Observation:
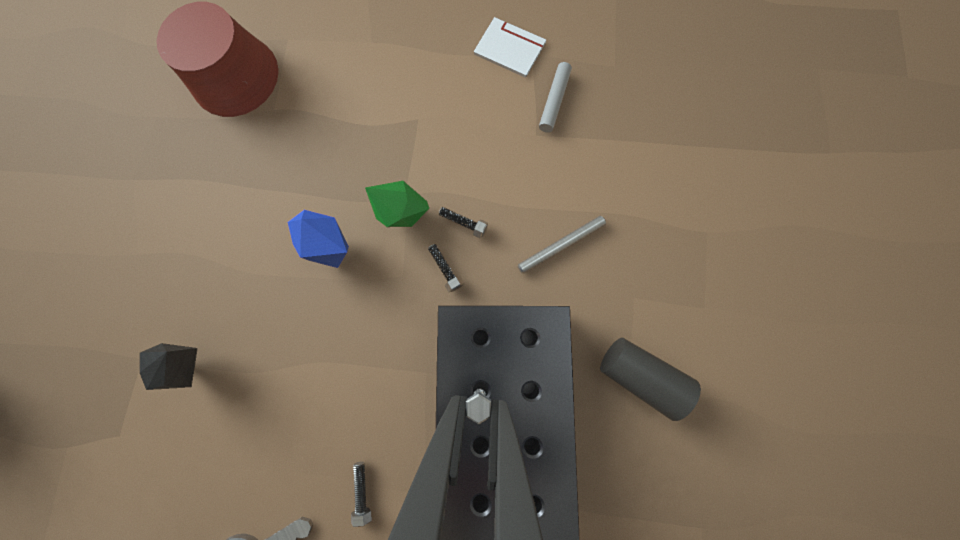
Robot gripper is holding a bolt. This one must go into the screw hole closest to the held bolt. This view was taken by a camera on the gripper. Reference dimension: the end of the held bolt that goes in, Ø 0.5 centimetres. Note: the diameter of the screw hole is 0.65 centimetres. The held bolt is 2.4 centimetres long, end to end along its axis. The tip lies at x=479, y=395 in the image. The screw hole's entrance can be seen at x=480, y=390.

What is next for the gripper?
It's lined up and straight, so push it straight in.
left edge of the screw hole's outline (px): x=472, y=390
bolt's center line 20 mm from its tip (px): x=478, y=406
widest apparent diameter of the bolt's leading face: 13 px
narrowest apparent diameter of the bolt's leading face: 13 px
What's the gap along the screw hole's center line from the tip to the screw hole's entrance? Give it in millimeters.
Can't tell exactly from nearly end-on: roughly 0 to 16 mm. A side view would help.
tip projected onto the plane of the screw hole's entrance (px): x=480, y=391
